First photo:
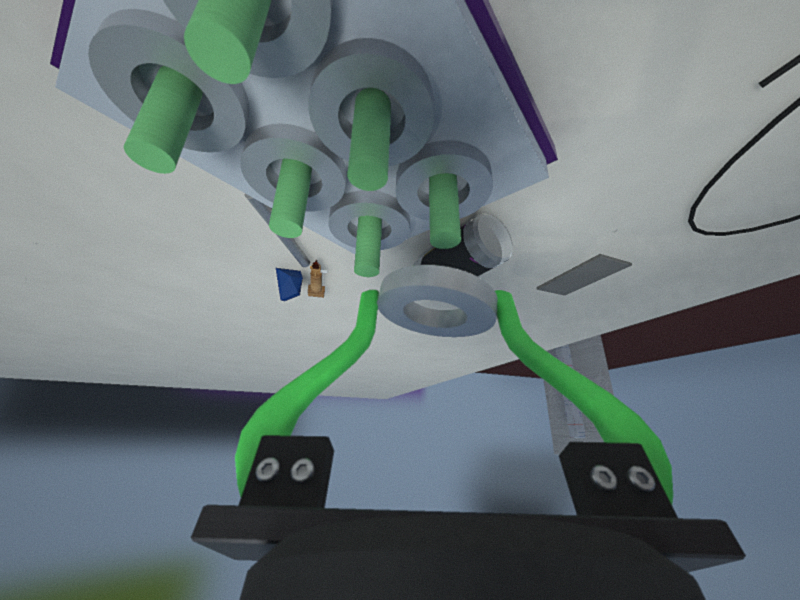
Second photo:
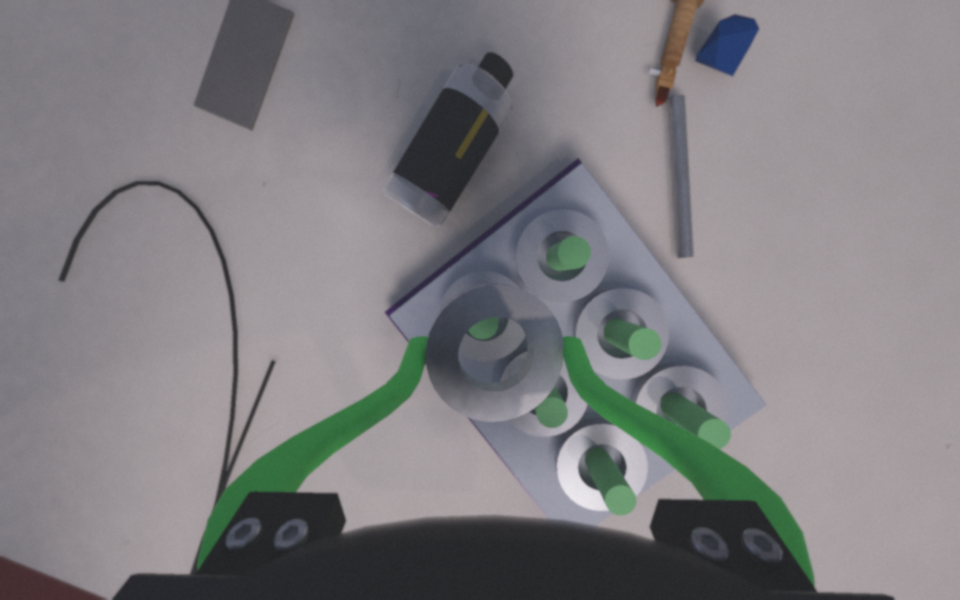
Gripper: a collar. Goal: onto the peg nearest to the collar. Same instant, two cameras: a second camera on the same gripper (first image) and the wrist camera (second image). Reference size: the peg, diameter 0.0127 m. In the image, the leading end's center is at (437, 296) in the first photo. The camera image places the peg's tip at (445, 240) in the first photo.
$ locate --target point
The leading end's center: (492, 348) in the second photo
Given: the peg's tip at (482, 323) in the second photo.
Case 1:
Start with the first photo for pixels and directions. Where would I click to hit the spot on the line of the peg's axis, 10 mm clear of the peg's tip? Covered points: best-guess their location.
(446, 261)

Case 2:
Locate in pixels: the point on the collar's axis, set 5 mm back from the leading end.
(435, 308)

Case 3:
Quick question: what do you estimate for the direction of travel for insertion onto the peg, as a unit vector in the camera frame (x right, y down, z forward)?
[0.02, -0.92, 0.38]

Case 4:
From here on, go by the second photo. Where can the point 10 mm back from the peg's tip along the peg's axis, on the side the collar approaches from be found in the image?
(481, 327)

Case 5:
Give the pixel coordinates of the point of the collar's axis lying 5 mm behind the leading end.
(495, 352)

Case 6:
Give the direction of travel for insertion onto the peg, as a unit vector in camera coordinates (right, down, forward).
[0.04, -0.06, 1.00]

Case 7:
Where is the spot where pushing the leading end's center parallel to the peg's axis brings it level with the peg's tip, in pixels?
(492, 335)

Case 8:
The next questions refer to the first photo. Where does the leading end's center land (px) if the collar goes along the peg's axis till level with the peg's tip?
(435, 234)

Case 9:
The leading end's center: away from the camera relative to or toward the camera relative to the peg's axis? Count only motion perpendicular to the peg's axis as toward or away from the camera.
toward

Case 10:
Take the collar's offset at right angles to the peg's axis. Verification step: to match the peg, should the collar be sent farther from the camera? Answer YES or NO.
YES

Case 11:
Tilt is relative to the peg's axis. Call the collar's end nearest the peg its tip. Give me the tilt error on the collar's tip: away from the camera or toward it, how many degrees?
Away from the camera, 5°

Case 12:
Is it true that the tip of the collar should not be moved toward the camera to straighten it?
No

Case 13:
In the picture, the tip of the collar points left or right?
right

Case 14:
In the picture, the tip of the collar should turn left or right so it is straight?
left

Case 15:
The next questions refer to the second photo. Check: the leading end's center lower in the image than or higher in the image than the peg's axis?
lower

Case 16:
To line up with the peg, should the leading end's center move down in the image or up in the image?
up
